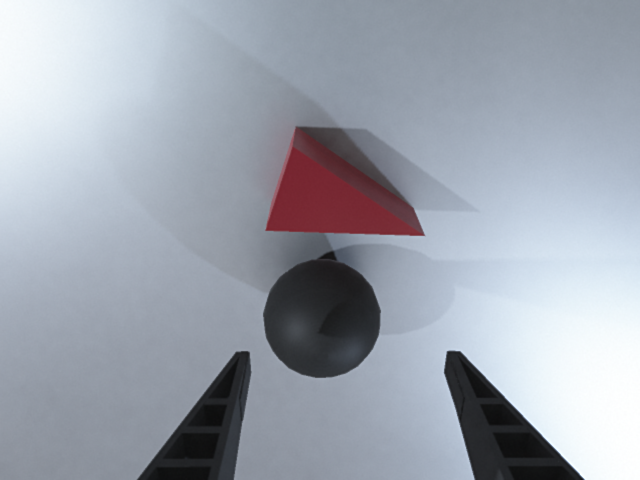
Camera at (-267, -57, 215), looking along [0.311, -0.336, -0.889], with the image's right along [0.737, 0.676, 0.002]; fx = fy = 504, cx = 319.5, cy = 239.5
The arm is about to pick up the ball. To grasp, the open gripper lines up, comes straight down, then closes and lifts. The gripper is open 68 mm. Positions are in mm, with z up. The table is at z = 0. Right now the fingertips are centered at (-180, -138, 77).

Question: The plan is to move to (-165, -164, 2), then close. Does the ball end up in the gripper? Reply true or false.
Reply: true

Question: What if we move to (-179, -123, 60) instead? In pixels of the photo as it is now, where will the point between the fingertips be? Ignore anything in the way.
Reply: (373, 307)

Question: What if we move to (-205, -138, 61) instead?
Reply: (294, 293)

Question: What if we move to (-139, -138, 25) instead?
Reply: (404, 332)
